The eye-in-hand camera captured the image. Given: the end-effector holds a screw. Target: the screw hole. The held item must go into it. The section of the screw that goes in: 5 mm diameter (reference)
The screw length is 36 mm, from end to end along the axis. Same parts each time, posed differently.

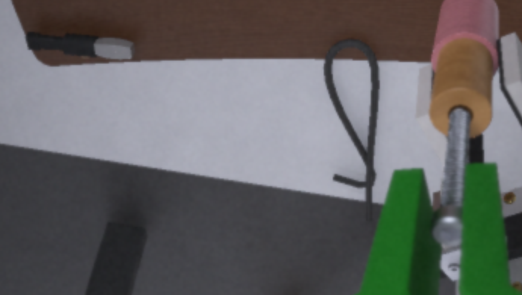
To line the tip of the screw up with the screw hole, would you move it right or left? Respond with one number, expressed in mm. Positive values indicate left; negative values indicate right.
-0.1
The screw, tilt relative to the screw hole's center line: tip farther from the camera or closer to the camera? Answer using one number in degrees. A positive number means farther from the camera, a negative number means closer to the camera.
0
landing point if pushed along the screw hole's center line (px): (460, 115)

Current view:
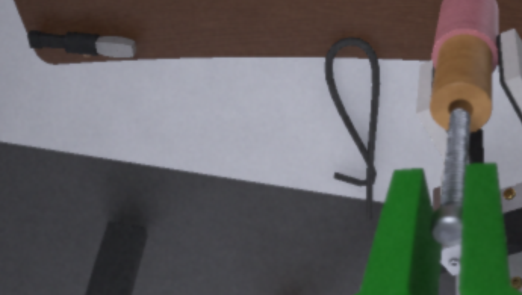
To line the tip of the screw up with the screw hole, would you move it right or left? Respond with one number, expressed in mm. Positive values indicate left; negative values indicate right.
0.0
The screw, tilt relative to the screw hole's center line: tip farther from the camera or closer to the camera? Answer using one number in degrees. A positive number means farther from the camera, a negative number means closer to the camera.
0
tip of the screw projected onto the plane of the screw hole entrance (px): (460, 109)

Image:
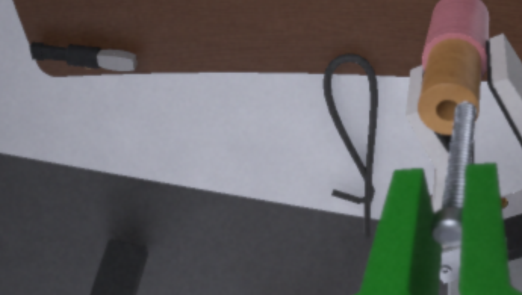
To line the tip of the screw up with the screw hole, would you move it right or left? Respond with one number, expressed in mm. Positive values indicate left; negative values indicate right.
4.1
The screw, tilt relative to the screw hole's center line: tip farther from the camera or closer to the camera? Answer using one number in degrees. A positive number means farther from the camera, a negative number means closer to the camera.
-7
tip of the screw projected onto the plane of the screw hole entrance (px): (467, 99)

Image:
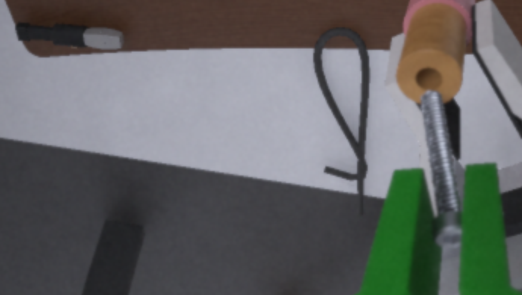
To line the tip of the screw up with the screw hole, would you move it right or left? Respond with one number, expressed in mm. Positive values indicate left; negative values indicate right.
1.1
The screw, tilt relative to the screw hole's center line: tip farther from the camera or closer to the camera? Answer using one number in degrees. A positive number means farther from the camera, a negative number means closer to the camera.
-11
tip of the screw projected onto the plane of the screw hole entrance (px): (431, 94)

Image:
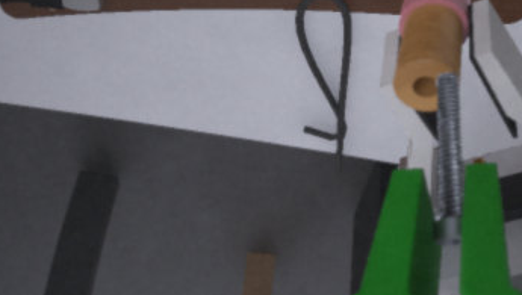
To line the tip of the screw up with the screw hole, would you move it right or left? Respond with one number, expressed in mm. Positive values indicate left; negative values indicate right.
4.5
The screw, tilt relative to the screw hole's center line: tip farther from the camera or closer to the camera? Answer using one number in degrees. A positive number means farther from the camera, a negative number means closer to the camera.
-20
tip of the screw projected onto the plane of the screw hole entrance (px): (448, 75)

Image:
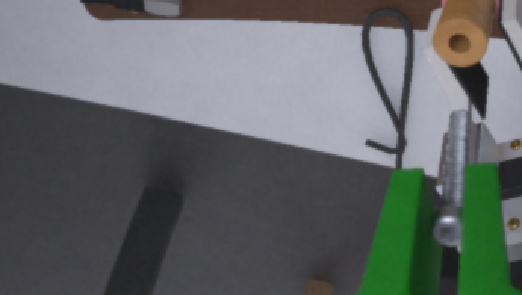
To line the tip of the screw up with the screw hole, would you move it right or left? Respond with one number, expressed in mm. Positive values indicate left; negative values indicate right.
4.7
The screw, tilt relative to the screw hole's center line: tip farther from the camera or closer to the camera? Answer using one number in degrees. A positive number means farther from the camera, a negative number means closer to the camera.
2
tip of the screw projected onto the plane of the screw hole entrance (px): (474, 56)

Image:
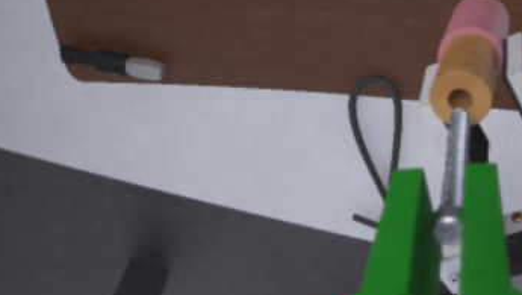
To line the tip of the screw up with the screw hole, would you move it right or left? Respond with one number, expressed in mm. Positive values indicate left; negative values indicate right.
0.9
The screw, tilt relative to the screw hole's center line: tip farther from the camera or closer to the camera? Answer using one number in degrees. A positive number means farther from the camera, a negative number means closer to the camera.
-6
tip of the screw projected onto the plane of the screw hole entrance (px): (461, 112)

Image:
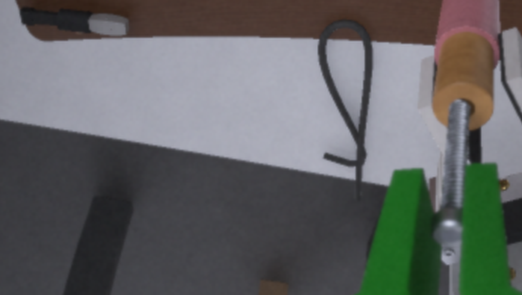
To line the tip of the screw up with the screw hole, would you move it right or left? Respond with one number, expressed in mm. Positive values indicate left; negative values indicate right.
-0.8
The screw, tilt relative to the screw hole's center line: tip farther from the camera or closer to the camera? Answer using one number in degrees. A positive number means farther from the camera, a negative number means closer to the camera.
-3
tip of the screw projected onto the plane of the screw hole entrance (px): (460, 94)
